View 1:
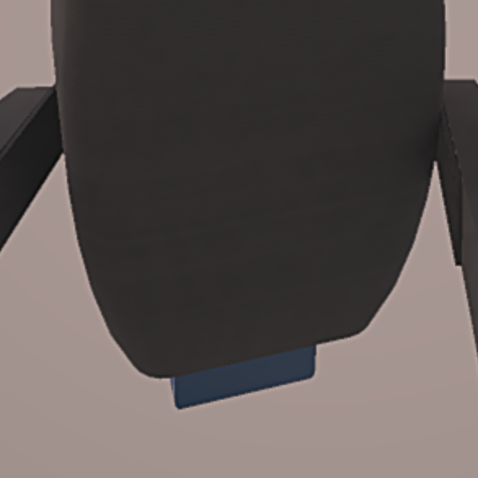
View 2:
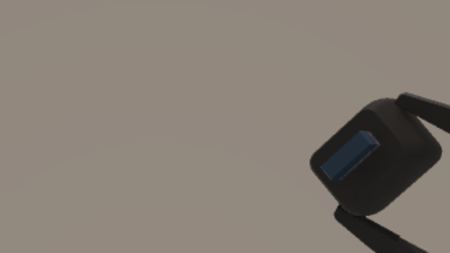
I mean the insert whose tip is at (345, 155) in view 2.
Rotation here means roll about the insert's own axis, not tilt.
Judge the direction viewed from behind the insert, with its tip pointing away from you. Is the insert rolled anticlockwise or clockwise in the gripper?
anticlockwise
